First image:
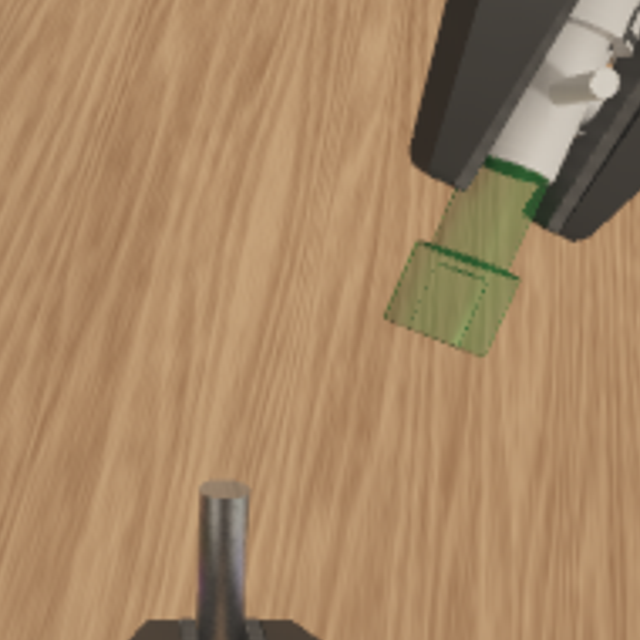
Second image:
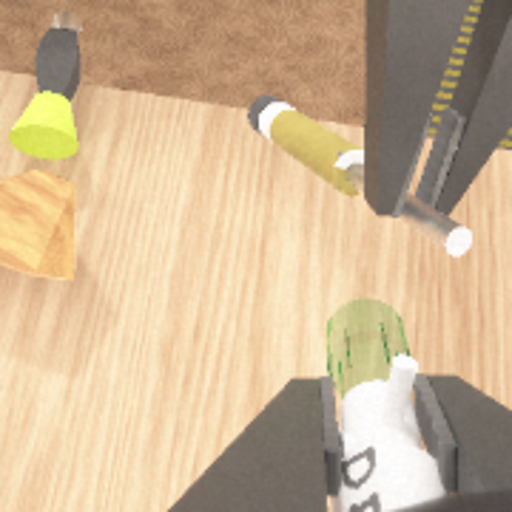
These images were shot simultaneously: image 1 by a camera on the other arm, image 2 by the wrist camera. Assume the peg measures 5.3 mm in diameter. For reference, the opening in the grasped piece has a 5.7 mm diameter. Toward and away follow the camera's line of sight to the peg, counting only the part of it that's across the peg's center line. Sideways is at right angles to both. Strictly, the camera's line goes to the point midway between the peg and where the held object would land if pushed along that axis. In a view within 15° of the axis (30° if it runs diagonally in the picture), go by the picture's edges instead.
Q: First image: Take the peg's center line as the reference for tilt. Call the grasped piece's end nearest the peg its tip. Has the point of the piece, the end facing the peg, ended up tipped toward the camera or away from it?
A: Toward the camera
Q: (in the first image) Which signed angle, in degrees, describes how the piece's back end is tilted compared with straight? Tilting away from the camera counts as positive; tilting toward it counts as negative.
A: +11°
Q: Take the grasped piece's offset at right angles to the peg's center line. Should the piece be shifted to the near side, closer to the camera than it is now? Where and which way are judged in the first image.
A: Yes
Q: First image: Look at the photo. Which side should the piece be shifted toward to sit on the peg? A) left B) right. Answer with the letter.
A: A
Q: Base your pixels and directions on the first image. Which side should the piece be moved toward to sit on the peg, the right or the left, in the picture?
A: left
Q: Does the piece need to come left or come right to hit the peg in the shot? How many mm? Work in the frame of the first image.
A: Left, 20 mm
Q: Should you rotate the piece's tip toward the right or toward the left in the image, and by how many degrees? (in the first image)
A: Toward the right, 19°
